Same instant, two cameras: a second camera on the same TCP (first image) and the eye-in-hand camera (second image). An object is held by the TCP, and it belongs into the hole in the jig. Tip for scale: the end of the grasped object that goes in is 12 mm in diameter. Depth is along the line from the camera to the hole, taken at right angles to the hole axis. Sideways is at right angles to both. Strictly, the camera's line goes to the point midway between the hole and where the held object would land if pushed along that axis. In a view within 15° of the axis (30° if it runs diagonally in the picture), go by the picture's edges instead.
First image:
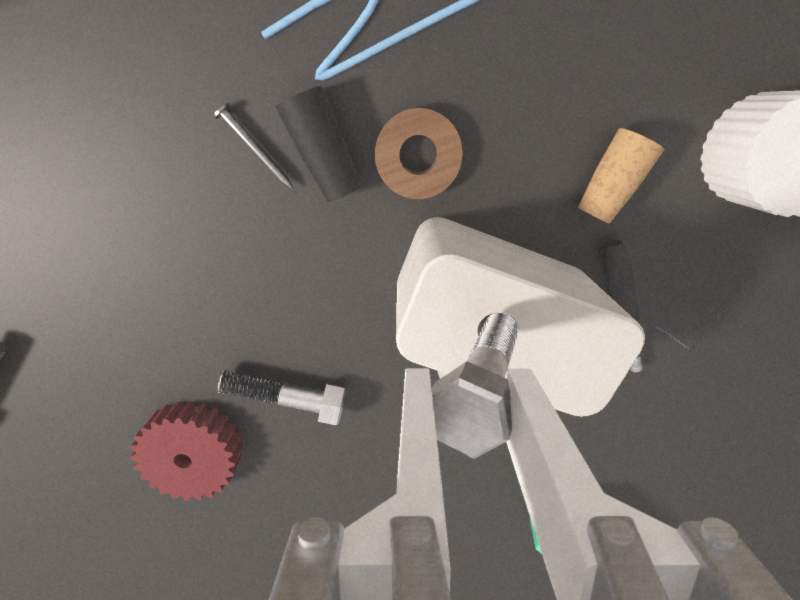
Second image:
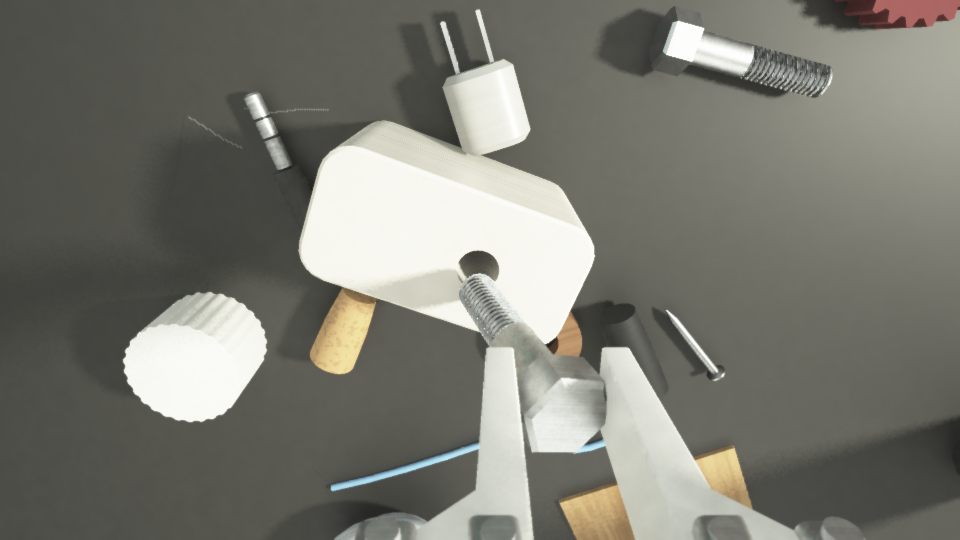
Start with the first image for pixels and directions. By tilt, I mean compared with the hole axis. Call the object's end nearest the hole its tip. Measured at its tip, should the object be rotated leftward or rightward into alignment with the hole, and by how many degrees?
Leftward, 15.5°
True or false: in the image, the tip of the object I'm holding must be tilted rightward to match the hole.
False
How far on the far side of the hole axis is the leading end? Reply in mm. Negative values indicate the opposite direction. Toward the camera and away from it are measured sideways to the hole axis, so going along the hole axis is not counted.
-3
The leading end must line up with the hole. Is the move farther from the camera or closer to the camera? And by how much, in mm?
Farther, 3 mm
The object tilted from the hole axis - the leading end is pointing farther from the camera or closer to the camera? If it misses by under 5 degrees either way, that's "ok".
Farther
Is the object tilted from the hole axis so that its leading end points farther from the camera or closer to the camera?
Farther
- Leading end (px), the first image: (501, 327)
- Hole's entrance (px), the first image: (495, 329)
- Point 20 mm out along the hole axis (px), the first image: (507, 356)
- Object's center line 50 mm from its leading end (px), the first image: (475, 396)
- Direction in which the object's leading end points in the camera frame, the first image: [0.32, -0.30, 0.90]
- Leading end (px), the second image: (476, 290)
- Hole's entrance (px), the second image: (478, 270)
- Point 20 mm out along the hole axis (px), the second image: (477, 297)
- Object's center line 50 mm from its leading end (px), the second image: (545, 386)
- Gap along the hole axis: 6 mm
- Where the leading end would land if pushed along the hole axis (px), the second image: (476, 282)
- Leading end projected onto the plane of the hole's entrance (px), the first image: (497, 319)
